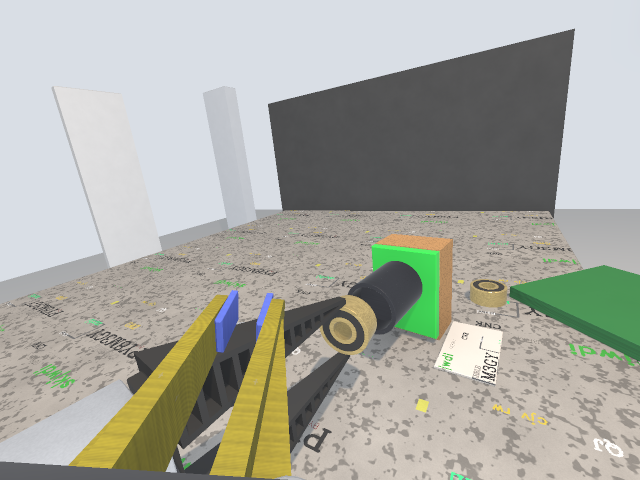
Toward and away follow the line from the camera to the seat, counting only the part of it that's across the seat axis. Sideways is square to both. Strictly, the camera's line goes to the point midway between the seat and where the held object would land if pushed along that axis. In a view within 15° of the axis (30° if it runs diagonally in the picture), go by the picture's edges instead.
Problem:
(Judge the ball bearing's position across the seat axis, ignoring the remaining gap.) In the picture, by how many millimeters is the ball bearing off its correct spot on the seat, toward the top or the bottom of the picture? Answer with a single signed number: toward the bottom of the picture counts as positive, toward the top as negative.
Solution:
-3.5 mm

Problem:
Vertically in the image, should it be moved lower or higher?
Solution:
Lower

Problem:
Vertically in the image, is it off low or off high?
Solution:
High

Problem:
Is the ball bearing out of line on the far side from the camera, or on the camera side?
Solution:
On the camera side, 5.4 mm.

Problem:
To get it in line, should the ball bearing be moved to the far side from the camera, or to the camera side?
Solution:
To the far side from the camera, 5.4 mm.

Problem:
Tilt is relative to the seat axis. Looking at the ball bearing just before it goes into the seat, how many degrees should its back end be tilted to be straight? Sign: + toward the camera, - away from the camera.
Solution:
-8°

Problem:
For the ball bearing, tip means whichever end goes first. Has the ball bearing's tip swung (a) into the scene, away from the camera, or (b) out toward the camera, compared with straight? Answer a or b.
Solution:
a

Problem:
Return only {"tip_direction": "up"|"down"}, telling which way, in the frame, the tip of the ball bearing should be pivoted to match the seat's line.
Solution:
{"tip_direction": "down"}

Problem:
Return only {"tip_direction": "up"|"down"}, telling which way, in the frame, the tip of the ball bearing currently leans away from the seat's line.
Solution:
{"tip_direction": "up"}
